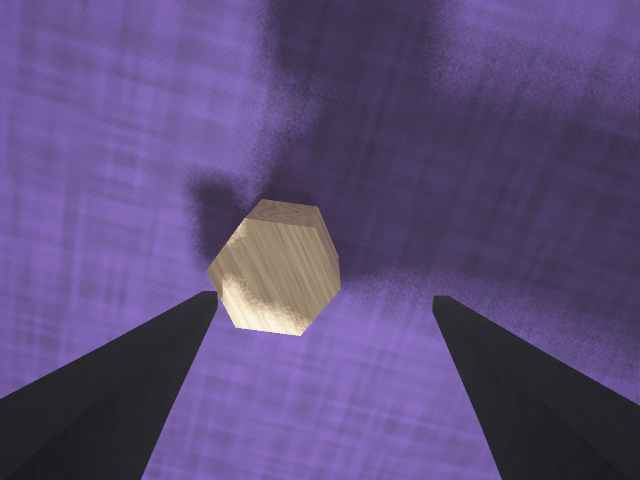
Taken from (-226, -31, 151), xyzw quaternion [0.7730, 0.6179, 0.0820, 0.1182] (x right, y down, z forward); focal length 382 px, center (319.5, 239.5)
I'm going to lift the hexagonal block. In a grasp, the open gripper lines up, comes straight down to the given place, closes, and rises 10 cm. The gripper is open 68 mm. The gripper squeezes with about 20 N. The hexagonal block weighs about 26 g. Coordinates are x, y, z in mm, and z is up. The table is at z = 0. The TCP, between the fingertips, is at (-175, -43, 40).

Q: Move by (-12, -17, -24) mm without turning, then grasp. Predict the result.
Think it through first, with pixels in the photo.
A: Open fingertips: (183, 251) and (365, 254)
Their height above the table: 16 mm
Way in: clear.
The fingers overlap it by 18 mm from their tips.
Width at the pads: 43 mm
Once gripped, the pads press on it about 10° from head-on.
Weight: about 26 g
Center of mass: (279, 262), 4 mm horizontally from the middle of where it's gripped
The pads can hold that.
Answer: It's held firmly, and lifts cleanly.

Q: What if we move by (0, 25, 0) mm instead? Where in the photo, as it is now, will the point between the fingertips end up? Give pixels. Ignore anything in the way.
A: (402, 285)

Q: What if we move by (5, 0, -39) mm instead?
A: (328, 270)
